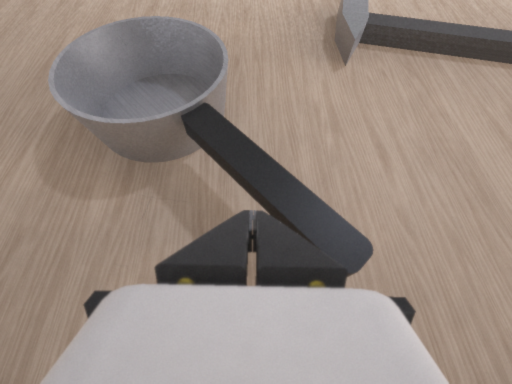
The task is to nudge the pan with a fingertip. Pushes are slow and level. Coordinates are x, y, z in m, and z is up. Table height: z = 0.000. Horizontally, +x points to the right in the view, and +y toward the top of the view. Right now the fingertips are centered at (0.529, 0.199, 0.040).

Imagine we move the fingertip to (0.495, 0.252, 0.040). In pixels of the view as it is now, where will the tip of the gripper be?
(201, 144)

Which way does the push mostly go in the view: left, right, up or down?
up

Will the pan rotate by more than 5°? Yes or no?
No
